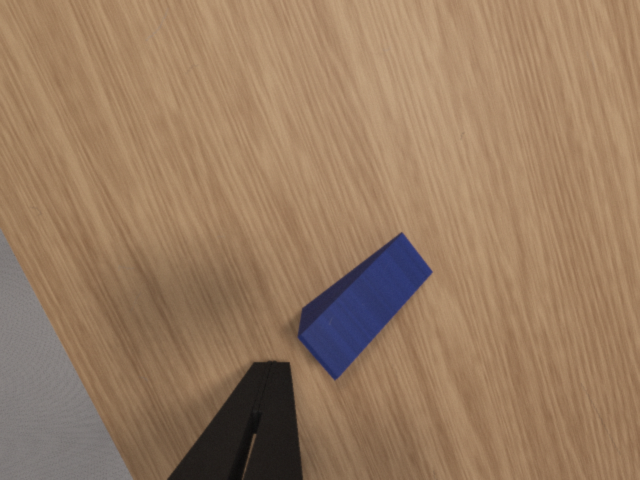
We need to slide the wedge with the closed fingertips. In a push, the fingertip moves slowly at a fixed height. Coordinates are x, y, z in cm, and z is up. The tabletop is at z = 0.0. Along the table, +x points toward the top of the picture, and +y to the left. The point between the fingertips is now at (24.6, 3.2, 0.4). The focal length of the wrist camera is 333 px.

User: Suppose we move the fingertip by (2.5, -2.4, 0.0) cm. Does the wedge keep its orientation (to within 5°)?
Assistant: Yes

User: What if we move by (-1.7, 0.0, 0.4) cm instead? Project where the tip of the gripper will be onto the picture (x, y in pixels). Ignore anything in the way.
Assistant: (272, 404)

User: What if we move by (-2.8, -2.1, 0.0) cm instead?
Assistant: (313, 419)
